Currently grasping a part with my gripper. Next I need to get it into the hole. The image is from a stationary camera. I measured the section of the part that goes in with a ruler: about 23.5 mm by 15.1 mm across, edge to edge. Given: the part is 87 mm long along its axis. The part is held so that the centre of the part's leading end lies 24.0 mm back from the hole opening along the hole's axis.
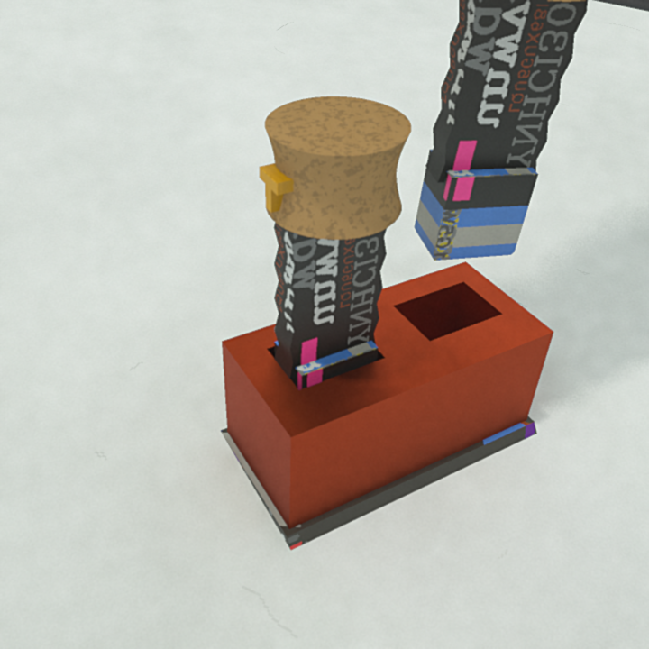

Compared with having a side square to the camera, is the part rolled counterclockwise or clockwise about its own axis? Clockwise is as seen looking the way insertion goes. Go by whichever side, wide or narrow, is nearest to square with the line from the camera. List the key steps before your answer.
Across its leading end, its midline runs from [424, 245] to [499, 240]
Square to the camera, that would run from [422, 234] to [503, 252]
So it's rolled about 30° counterclockwise
=> Counterclockwise

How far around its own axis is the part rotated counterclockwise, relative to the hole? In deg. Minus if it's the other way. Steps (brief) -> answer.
Across its leading end, its midline runs from [424, 245] to [499, 240]
Matched to the hole, that would run from [430, 251] to [493, 234]
So it's rolled about 16° clockwise
=> -16

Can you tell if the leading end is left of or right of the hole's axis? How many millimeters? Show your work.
Leading end at [462, 243], hole at [447, 309]
Gap along the axis ≈ 24.0 mm
Pushed straight in, it lands at [449, 311]
Its miss has a component of 2.5 px right
Scale that way ≈ 3.43 px/mm
Offset = 2.5 / 3.43 = 0.7 mm
=> 0.7 mm right

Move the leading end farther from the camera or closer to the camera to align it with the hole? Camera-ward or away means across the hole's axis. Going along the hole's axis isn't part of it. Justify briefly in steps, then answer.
Leading end at [462, 243], hole at [447, 309]
Gap along the axis ≈ 24.0 mm
Pushed straight in, it lands at [449, 311]
Its miss has a component of 1.7 px closer to the camera
Scale that way ≈ 2.03 px/mm
Offset = 1.7 / 2.03 = 0.8 mm
=> Farther
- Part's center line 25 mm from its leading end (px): [483, 159]
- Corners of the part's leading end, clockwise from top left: [415, 231], [489, 226], [510, 255], [434, 260]
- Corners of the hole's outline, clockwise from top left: [392, 305], [463, 281], [502, 314], [429, 341]
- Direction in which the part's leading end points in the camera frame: [-0.09, 0.77, 0.63]
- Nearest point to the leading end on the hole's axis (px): [460, 241]
